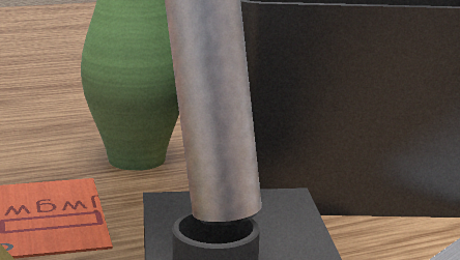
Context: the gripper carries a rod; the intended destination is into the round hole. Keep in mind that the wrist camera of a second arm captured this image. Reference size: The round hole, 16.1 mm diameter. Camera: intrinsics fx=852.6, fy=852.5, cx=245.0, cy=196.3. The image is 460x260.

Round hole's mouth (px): (215, 226)
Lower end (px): (227, 215)
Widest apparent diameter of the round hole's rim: 75 px
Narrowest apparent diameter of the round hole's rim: 33 px
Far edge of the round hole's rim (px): (216, 210)
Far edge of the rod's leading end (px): (228, 206)
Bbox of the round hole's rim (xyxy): [178, 210, 253, 243]
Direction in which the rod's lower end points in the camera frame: [0.10, 0.95, 0.30]
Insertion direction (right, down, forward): [-0.03, 0.91, 0.41]
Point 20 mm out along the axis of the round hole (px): (217, 139)
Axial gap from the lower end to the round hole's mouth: 1 mm
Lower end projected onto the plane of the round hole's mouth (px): (227, 220)
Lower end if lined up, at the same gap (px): (216, 221)

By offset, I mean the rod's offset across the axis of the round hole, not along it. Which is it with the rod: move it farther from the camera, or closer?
Move it closer to the camera, 3 mm.

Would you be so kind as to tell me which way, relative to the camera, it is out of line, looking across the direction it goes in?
Away from the camera

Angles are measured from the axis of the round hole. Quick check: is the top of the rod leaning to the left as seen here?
Yes.

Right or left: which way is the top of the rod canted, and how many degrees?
Left, 7 degrees

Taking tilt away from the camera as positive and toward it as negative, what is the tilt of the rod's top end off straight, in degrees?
+6°

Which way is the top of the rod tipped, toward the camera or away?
away
